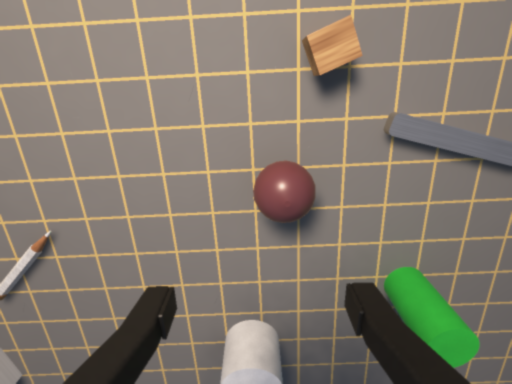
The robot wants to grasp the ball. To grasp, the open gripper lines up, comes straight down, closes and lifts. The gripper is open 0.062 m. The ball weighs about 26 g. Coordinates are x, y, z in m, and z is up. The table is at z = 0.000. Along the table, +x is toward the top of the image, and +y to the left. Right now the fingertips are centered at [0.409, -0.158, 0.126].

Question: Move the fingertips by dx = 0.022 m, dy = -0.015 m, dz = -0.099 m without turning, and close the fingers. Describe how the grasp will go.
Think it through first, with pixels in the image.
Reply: Open fingertips: [234, 166] and [328, 164]
Their height above the table: 0.027 m
Way in: clear.
The fingers overlap it by 0.009 m from their tips.
They meet a corner or a slope.
That's too steep for friction to hold.
Answer: It slips out as the fingers close.

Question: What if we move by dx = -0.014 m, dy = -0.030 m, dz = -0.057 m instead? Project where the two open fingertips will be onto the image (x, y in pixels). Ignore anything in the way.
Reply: [257, 247] and [367, 245]

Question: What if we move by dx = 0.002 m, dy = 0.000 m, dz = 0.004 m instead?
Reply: [172, 298] and [348, 295]
